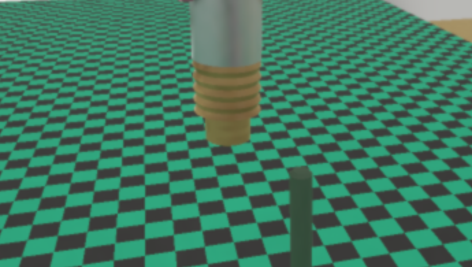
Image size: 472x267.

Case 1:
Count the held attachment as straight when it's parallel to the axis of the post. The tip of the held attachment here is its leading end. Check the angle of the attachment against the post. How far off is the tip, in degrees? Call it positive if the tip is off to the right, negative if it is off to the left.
-3°
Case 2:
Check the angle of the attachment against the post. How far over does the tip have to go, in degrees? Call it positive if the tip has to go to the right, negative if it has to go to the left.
+3°
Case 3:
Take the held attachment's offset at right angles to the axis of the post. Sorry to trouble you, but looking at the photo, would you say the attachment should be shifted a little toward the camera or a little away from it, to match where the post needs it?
toward
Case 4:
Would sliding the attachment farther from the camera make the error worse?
Yes
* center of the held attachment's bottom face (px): x=228, y=137
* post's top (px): x=300, y=169
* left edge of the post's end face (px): x=293, y=170
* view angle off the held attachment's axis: 67°
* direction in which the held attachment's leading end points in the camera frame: [-0.05, 0.89, 0.45]
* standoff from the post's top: 8 mm
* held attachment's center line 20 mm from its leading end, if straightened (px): x=222, y=65
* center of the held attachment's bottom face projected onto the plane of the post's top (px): x=230, y=163
